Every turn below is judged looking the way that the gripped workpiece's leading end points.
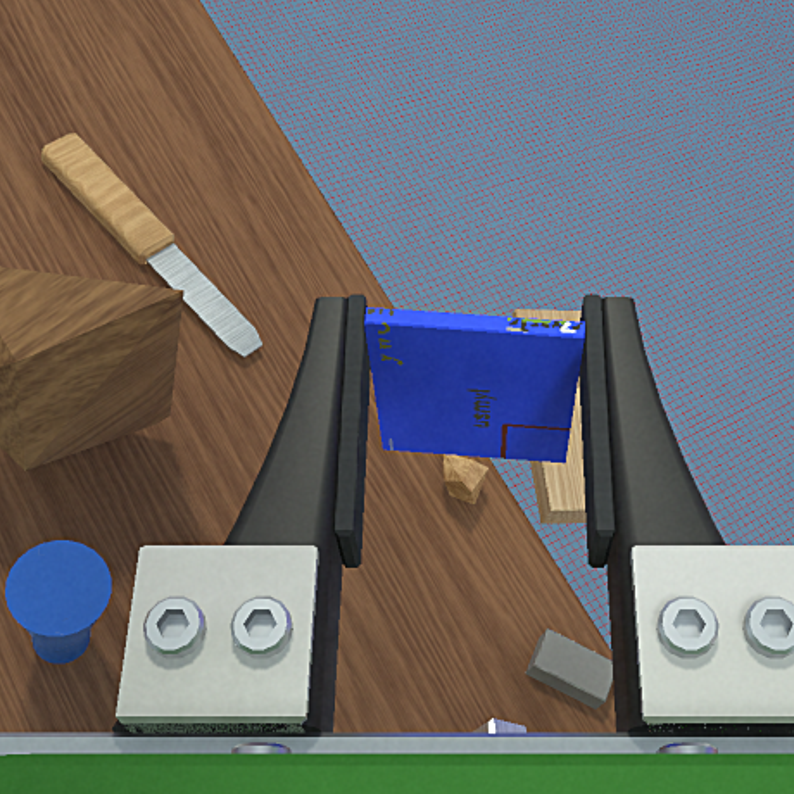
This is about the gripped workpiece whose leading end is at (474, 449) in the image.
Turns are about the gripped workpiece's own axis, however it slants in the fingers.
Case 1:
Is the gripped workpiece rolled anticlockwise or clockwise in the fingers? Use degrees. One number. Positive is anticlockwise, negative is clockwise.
-5

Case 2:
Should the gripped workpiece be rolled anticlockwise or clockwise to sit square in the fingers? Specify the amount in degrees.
Anticlockwise, 5°
